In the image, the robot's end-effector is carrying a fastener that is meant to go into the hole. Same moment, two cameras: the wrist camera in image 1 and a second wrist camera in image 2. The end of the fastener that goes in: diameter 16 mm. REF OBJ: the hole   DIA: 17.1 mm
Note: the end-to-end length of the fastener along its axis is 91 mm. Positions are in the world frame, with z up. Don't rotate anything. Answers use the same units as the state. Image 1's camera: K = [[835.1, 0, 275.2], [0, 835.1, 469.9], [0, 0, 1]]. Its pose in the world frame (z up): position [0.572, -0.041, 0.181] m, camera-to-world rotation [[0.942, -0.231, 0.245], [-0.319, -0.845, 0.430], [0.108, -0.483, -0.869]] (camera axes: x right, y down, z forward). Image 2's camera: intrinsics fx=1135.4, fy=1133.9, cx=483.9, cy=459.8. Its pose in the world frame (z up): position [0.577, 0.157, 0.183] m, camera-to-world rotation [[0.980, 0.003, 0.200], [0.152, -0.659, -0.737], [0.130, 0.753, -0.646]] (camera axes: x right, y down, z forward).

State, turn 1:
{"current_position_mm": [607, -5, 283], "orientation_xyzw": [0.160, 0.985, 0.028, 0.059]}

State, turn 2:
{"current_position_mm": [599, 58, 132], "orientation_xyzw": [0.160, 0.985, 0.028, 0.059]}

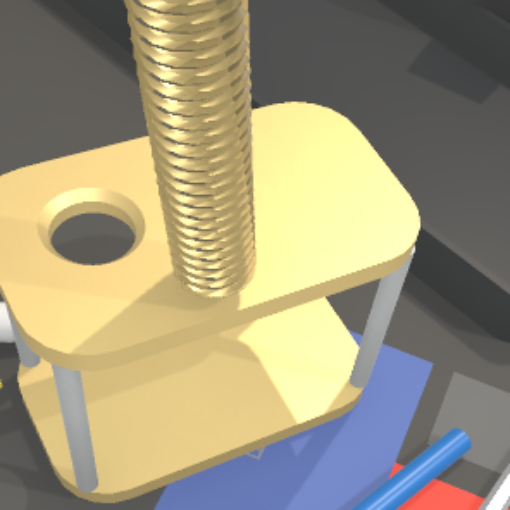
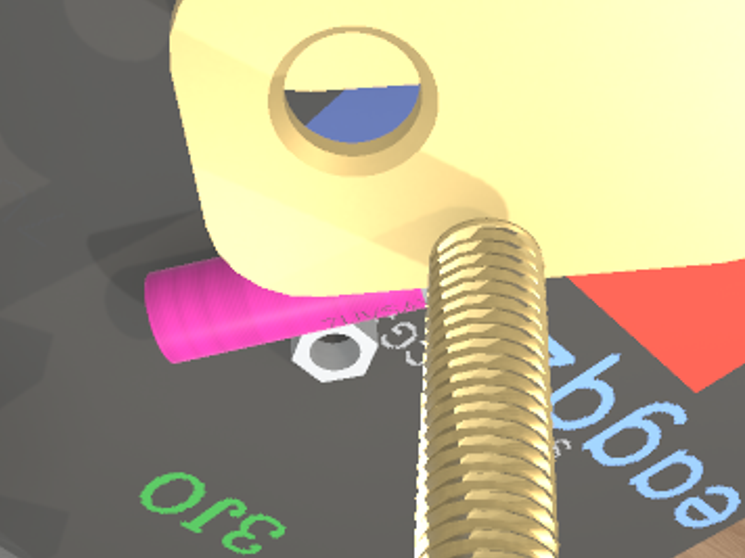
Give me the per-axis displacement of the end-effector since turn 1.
[-8, 63, -151]
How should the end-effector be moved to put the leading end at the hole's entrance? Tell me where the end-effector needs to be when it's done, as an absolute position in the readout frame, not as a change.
[580, 78, 127]
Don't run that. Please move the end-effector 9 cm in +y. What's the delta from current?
[0, 90, 0]
